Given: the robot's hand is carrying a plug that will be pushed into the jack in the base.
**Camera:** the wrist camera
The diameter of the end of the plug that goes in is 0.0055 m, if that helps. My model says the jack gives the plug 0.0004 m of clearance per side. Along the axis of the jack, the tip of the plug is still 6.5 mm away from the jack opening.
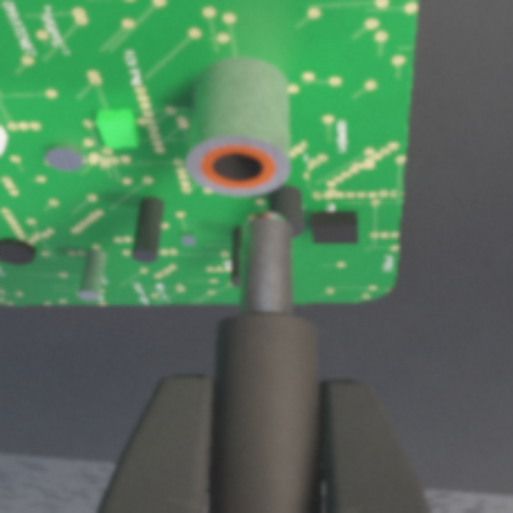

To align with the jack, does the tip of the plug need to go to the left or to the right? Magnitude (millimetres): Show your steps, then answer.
Tip at (266, 220), jack at (238, 167)
Gap along the axis ≈ 6.5 mm
Pushed straight in, it lands at (267, 169)
Its miss has a component of 29.3 px to the right
Scale that way ≈ 8.43 px/mm
Offset = 29.3 / 8.43 = 3.5 mm
=> Left, 3.5 mm

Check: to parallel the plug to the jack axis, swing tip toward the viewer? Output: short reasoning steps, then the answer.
If it were straight, the plug would be seen about 61° from end-on
It's seen about 68° from end-on
Its tail end leans 68 - 61 = 7° away from the viewer, so its tip points toward the viewer
=> No

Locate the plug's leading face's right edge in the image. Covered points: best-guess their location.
(284, 220)

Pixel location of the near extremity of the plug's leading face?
(267, 213)

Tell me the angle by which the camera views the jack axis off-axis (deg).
57°

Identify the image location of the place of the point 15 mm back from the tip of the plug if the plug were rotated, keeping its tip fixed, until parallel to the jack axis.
(266, 367)
